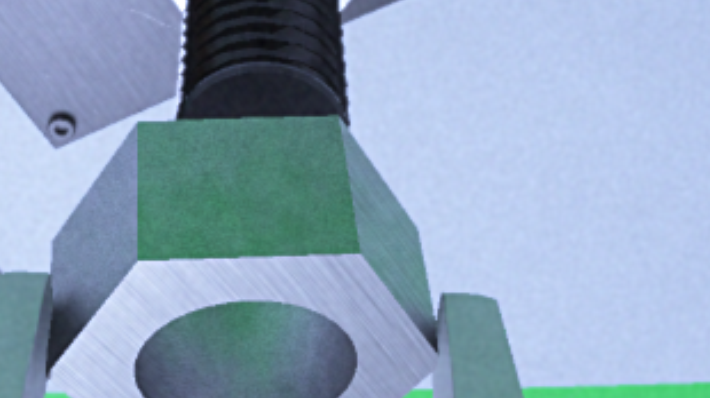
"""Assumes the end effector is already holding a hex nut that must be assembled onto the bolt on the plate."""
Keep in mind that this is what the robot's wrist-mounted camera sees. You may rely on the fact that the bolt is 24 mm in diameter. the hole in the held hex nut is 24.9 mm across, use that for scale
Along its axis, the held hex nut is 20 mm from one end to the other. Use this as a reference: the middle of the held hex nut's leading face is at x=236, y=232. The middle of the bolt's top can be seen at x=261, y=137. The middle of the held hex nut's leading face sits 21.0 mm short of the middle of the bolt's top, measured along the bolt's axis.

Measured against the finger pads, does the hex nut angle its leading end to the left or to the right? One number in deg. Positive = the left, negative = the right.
6

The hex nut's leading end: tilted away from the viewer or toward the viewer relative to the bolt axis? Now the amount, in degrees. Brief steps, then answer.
Leading end at x=236, y=232
20 mm back along its center line: x=245, y=367
If it were straight, that would be at x=232, y=358
The difference has a component of 10.2 px away from the viewer
At about 5.92 px/mm, that's 10.2 / 5.92 = 1.7 mm
Its rear end leans asin(1.7 / 20) = 5° that way, so its leading end points toward the viewer
So: Toward, 5°

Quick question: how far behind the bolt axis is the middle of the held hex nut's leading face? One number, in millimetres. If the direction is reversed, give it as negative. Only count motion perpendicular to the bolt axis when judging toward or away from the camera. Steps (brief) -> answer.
Leading end at x=236, y=232, bolt at x=261, y=137
Gap along the axis ≈ 21.0 mm
Pushed straight on, it lands at x=239, y=124
Its miss has a component of 12.6 px toward the viewer
Scale that way ≈ 5.84 px/mm
Offset = 12.6 / 5.84 = 2.2 mm
So: -2.2

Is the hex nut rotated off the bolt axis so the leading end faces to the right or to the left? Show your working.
Leading end at x=236, y=232
20 mm back along its center line: x=245, y=367
If it were straight, that would be at x=232, y=358
The difference has a component of 13.6 px to the right
At about 9.07 px/mm, that's 13.6 / 9.07 = 1.5 mm
Its rear end leans asin(1.5 / 20) = 4° that way, so its leading end points to the left
So: Left

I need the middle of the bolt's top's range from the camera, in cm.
17.5 cm

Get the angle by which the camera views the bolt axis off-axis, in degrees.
39°

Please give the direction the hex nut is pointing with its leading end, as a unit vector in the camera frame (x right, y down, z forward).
[-0.03, -0.76, 0.65]
